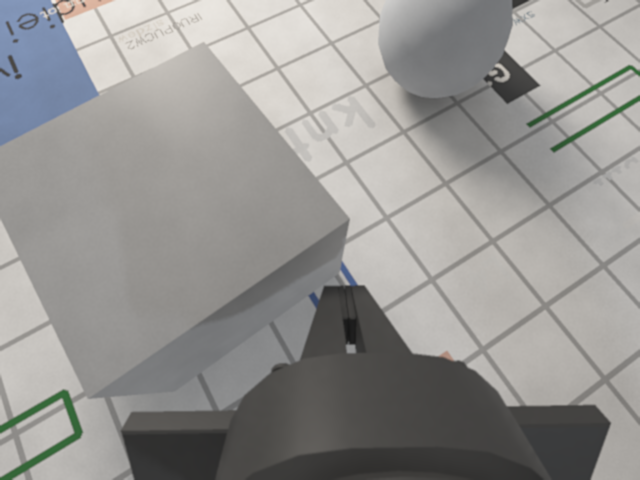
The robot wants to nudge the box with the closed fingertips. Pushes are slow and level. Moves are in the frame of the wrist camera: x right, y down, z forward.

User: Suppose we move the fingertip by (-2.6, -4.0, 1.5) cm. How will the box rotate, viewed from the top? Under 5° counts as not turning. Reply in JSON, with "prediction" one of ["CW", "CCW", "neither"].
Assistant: {"prediction": "CCW"}

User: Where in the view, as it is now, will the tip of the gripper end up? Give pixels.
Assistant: (279, 196)

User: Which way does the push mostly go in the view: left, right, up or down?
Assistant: up

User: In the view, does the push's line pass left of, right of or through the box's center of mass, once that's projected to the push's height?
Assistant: Right of it

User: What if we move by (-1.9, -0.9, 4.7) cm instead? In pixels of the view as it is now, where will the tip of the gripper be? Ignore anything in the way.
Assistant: (300, 264)
